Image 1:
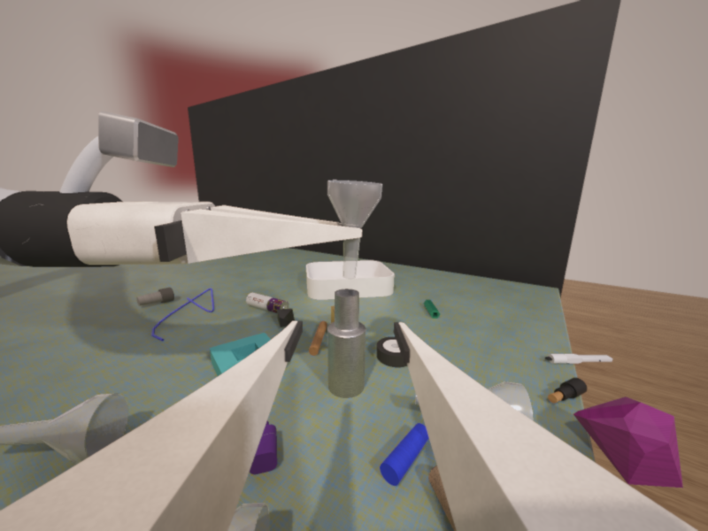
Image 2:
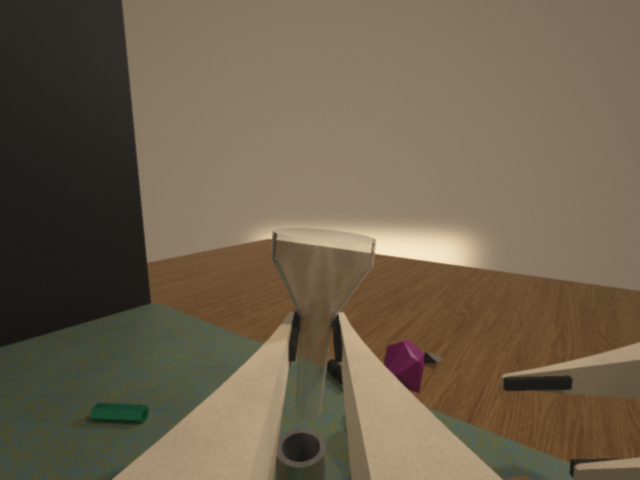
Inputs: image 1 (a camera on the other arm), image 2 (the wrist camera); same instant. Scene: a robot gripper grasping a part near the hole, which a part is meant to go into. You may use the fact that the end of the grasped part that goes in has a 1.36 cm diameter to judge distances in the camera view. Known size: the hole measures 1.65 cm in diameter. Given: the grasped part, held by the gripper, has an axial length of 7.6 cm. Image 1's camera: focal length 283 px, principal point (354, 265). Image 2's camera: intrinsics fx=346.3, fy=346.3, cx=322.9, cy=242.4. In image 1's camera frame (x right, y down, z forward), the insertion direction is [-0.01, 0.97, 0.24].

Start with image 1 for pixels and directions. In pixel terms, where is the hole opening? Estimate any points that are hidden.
(346, 292)

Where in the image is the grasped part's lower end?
(349, 276)

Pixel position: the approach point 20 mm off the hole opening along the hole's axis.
(347, 270)

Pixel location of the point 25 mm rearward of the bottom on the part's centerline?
(351, 248)

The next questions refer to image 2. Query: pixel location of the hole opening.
(300, 446)

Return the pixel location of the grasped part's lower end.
(307, 411)

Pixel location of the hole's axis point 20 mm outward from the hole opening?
(300, 404)

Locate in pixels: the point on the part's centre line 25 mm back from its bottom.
(312, 356)

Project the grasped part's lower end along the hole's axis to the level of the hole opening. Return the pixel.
(307, 443)

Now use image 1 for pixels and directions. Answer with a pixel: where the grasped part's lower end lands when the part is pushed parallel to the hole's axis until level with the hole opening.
(349, 293)

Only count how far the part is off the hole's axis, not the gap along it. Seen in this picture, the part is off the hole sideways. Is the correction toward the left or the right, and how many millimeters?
Toward the left, 2.0 mm

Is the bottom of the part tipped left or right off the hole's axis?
left

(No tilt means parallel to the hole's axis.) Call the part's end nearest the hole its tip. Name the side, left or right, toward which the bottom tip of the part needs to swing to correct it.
right

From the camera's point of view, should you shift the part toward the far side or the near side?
The far side

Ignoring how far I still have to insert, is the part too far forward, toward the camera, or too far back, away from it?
It's too far forward.

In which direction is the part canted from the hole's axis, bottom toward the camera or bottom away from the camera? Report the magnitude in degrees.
away, 5°

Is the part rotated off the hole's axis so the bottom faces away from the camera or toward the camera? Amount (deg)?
away, 5°
